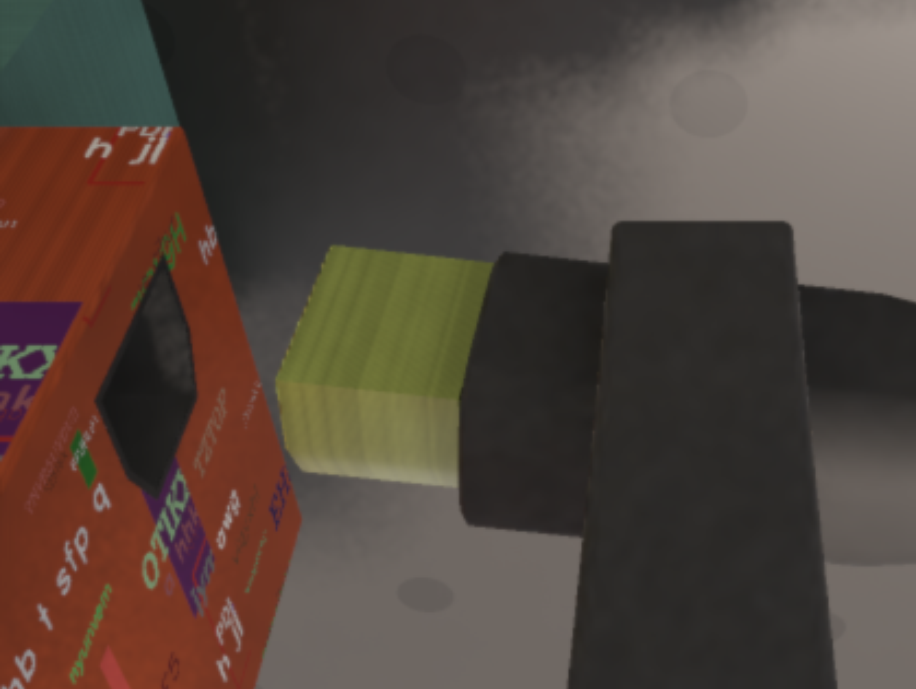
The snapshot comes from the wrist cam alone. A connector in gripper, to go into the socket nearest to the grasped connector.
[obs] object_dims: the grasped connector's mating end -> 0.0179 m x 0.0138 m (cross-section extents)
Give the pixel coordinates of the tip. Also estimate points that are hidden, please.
(310, 367)

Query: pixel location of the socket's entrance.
(155, 387)

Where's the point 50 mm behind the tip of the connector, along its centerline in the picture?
(866, 427)

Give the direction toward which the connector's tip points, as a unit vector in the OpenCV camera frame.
[-0.99, -0.11, -0.03]

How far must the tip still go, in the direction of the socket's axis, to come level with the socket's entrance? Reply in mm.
17.0 mm

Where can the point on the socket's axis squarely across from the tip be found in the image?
(334, 387)

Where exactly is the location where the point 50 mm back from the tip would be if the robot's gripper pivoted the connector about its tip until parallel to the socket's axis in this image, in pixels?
(872, 367)

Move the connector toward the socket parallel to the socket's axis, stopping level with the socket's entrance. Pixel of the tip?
(120, 367)

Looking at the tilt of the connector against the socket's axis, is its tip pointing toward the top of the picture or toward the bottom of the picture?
Up

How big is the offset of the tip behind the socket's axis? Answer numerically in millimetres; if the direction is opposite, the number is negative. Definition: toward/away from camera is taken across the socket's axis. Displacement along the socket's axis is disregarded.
-7.8

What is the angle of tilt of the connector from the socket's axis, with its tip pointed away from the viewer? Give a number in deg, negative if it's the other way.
-2

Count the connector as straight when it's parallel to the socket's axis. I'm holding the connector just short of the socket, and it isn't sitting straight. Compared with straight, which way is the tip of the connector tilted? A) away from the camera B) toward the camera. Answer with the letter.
B
